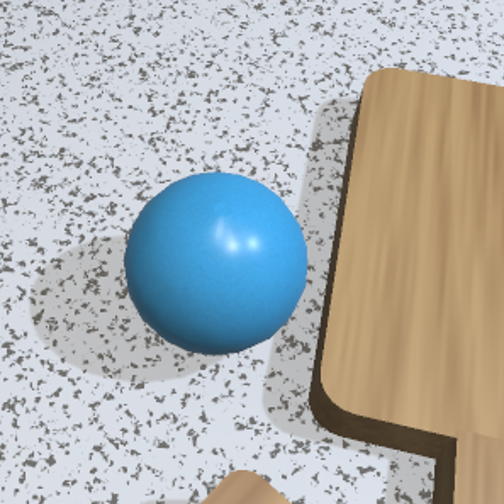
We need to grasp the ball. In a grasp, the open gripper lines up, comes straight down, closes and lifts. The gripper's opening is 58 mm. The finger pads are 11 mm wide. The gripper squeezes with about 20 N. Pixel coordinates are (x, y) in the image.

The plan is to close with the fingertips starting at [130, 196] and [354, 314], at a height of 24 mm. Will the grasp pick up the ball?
Yes
